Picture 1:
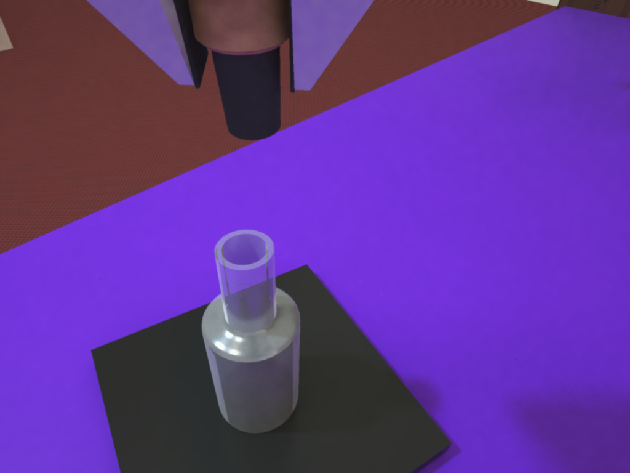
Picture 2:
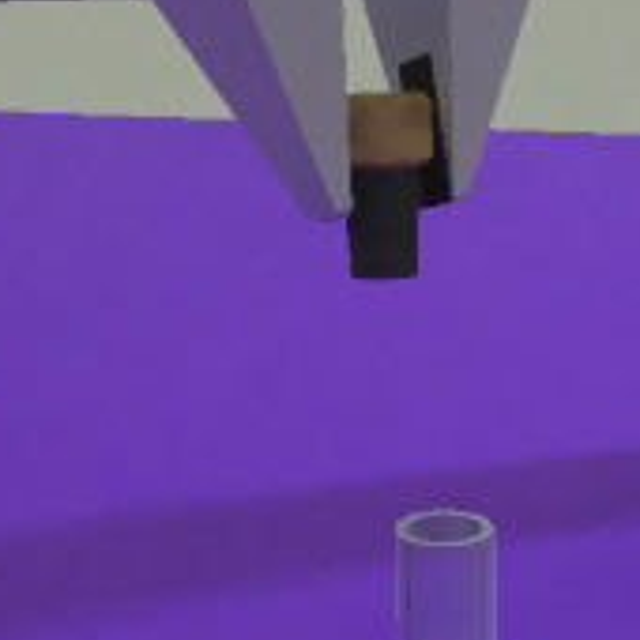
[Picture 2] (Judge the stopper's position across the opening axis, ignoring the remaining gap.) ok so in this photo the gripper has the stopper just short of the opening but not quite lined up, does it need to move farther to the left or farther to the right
farther to the right
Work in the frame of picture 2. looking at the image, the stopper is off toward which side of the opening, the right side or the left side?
the left side
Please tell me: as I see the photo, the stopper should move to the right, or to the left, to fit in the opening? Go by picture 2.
To the right
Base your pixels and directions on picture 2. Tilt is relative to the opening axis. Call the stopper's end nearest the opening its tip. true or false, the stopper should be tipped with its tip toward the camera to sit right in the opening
false
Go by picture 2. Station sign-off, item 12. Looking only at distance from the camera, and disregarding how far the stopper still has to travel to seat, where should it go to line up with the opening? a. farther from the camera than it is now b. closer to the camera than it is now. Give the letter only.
b
